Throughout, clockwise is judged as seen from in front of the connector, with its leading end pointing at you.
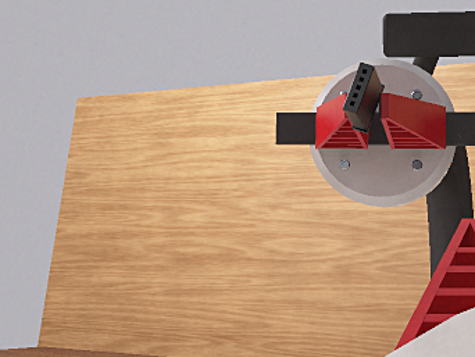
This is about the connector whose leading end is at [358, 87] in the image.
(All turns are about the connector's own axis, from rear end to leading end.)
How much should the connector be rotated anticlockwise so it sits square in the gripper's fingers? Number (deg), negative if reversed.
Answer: 19
